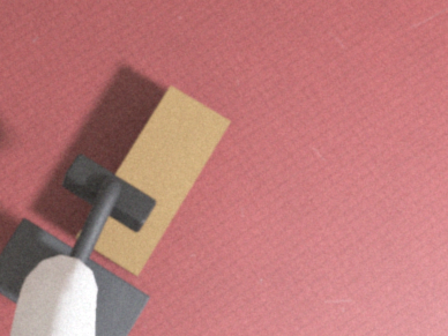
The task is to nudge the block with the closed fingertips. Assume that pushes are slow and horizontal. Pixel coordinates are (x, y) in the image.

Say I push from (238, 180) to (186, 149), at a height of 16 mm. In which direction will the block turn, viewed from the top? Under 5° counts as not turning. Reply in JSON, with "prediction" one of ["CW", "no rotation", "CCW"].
{"prediction": "CCW"}

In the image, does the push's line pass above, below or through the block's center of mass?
Above it

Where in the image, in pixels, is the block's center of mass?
(153, 181)

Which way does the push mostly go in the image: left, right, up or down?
left
